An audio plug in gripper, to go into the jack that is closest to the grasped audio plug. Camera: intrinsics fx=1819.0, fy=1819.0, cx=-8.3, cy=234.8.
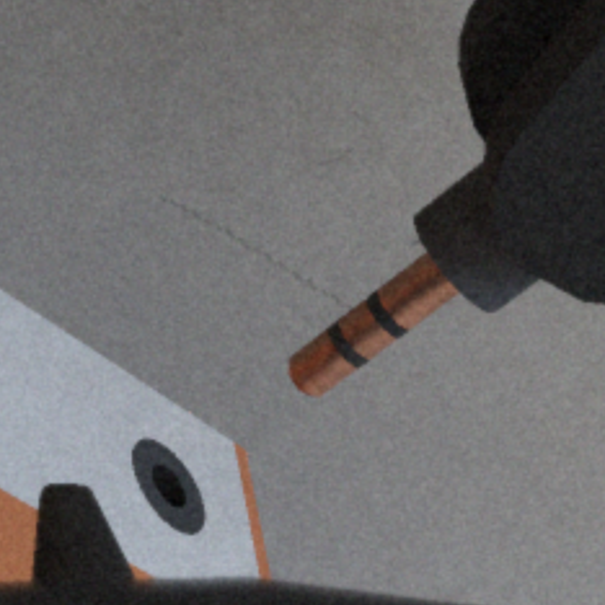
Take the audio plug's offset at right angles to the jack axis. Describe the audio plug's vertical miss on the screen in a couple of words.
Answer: Too far up
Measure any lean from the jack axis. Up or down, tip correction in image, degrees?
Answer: Up 4°
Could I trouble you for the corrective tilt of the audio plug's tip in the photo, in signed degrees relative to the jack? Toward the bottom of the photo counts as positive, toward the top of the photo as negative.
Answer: -4°
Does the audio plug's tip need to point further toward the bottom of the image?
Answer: No
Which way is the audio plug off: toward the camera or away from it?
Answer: Toward the camera, 1 mm.
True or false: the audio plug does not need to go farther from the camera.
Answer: False
